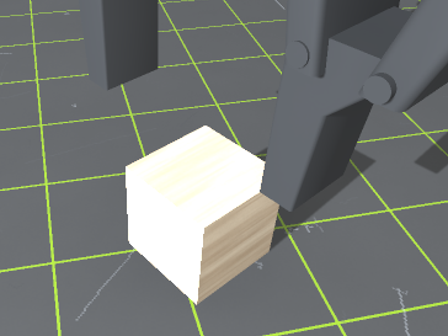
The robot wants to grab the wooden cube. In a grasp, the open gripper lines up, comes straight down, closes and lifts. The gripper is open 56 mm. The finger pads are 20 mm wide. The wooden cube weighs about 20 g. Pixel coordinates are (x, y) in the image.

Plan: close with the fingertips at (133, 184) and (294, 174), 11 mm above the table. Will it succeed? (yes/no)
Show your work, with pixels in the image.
Way in: clear.
The fingers overlap it by 21 mm from their tips.
They meet a corner or a slope.
That's too steep for friction to hold.
Answer: no
